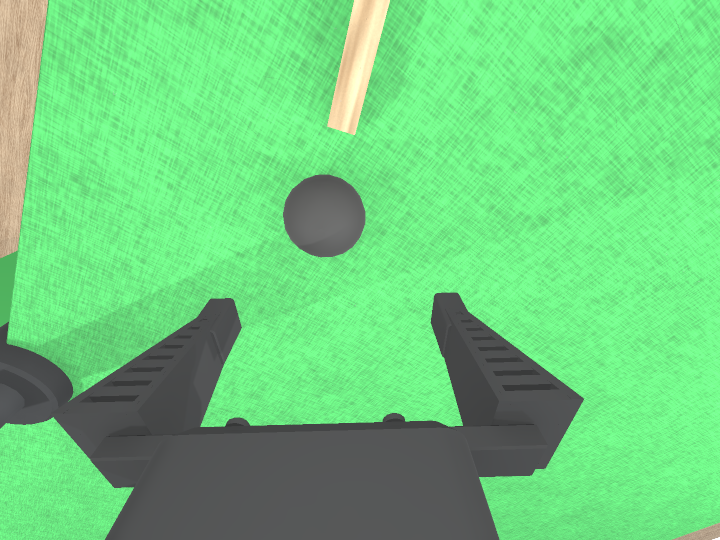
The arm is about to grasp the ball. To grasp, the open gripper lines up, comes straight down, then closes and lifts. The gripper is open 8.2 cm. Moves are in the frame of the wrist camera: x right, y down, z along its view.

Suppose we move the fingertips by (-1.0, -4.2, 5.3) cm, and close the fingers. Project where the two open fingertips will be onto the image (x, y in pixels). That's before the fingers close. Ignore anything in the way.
(258, 230) and (394, 227)

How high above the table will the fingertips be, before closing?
3.0 cm

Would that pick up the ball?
Yes

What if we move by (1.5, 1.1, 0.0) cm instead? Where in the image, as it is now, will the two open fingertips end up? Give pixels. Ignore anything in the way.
(274, 339) and (468, 334)

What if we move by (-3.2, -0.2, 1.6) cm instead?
(186, 305) and (357, 301)
